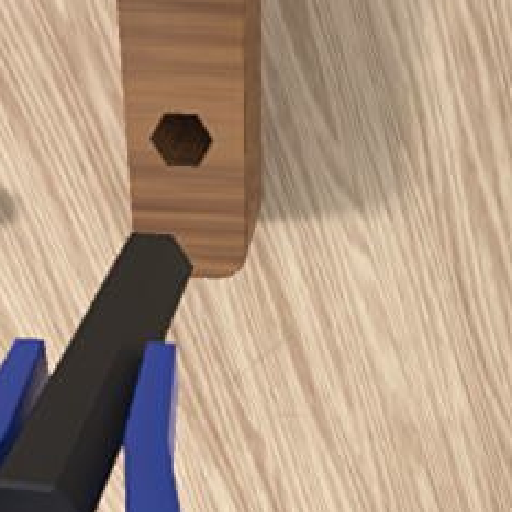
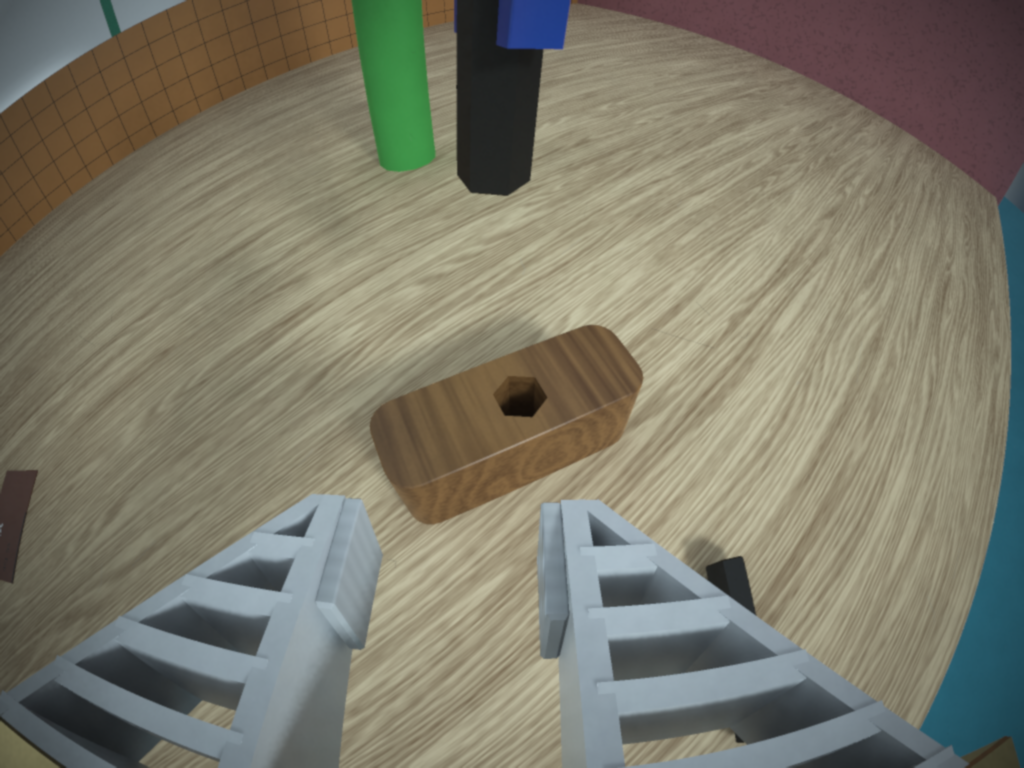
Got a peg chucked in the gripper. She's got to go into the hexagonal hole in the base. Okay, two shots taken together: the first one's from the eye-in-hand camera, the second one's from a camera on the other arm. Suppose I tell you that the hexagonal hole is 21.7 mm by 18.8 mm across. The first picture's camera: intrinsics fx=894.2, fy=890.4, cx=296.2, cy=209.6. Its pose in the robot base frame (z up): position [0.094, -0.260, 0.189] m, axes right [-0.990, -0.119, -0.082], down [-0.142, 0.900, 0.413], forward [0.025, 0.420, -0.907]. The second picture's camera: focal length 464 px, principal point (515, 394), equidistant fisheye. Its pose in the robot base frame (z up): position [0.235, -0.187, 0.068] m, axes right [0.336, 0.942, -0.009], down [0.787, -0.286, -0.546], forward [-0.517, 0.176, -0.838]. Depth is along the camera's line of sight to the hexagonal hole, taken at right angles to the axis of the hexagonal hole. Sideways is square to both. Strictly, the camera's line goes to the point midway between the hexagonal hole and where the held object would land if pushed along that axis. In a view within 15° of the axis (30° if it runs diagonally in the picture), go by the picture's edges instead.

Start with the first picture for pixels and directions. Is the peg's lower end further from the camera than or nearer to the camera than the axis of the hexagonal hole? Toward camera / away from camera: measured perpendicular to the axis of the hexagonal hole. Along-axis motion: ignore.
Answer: Nearer

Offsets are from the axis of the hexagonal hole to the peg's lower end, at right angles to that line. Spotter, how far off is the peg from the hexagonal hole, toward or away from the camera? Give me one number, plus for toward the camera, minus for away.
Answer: +7 mm

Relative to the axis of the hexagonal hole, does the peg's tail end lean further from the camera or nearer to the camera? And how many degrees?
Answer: Further, 4°

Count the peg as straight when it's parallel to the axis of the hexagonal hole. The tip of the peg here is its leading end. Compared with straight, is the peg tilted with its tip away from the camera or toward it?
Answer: It's tilted with its tip toward the camera.
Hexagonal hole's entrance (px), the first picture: (181, 140)
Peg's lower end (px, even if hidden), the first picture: (154, 262)
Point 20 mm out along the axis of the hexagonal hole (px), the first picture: (168, 162)
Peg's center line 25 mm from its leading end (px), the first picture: (125, 323)
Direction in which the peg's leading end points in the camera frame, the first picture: [0.11, -0.47, 0.88]
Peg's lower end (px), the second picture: (493, 179)
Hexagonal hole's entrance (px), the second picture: (520, 395)
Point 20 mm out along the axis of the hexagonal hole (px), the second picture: (520, 365)
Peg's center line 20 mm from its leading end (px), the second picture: (496, 111)
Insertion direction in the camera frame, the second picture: [0.01, 0.55, 0.84]
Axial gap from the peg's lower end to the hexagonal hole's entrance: 9.0 cm
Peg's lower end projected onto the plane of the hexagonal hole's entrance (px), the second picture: (503, 376)
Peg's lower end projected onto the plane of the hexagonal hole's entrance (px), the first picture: (216, 135)

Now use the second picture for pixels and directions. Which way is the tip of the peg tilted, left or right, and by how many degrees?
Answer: Left, 4 degrees

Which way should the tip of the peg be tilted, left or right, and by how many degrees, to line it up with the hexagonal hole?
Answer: Right, 4 degrees
